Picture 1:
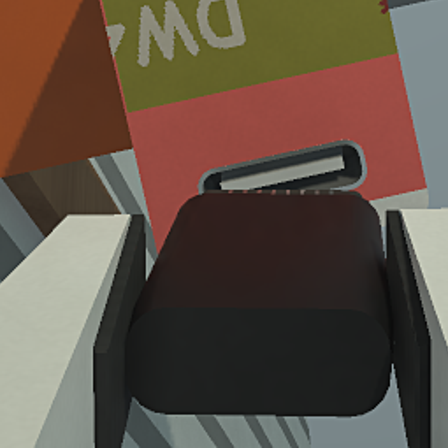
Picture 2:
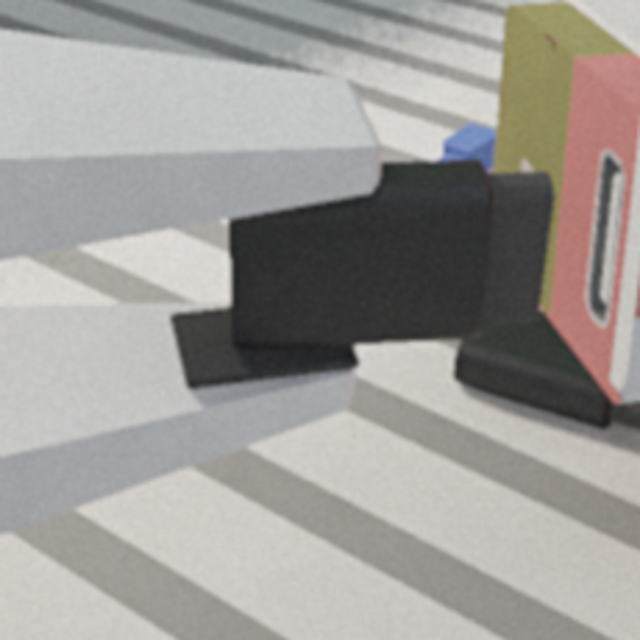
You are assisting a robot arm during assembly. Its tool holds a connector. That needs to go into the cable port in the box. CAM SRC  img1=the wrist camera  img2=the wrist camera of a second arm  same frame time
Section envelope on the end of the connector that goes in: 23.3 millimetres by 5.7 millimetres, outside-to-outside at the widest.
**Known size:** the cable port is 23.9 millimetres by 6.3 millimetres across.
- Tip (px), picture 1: [281, 210]
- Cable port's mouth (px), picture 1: [282, 178]
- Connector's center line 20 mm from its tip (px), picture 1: [272, 269]
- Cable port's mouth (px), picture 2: [604, 239]
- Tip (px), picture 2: [542, 248]
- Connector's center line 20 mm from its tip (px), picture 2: [393, 254]
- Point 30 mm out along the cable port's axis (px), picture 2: [391, 261]
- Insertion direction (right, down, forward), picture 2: [0.96, -0.08, 0.28]
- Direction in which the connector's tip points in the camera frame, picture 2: [0.99, -0.04, 0.12]
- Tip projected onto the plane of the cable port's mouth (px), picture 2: [604, 241]
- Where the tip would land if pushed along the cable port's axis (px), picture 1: [281, 179]
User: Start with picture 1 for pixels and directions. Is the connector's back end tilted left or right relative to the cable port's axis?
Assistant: Left
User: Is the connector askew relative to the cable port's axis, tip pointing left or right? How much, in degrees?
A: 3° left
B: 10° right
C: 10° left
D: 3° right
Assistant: D
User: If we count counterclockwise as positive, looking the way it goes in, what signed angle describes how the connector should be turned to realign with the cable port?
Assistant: 12°
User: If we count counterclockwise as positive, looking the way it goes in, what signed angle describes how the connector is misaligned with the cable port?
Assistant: -12°
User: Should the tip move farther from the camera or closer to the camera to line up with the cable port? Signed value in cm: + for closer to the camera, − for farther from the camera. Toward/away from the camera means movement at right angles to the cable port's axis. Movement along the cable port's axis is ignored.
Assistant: 0.01
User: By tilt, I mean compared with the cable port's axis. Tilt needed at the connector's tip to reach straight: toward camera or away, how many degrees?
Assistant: Toward, 9°
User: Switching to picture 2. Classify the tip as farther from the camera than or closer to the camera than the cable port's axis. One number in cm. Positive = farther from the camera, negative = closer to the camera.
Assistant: 0.01
